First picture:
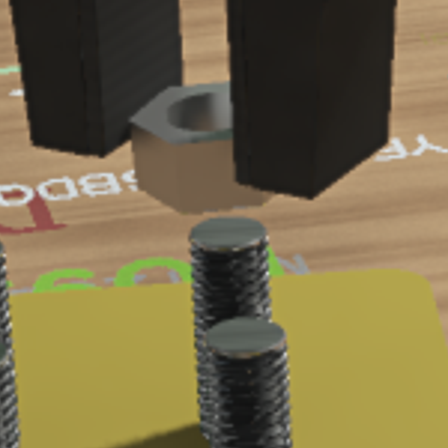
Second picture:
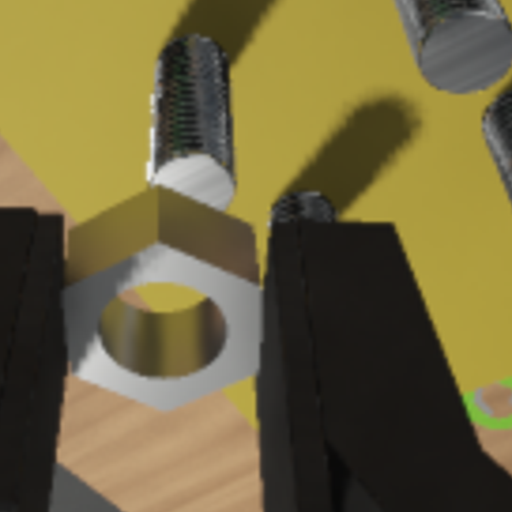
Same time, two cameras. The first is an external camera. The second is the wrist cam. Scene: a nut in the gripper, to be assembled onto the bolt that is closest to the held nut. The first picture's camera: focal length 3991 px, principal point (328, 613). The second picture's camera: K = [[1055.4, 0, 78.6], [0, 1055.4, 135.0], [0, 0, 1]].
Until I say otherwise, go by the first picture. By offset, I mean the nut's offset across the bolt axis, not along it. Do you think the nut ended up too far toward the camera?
Yes
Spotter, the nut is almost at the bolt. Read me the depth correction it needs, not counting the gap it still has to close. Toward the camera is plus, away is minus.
-9.1 mm
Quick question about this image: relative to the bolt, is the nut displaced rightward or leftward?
It's displaced leftward.
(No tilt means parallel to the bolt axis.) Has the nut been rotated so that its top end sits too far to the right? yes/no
no
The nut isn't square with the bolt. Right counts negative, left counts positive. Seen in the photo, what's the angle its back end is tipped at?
2°
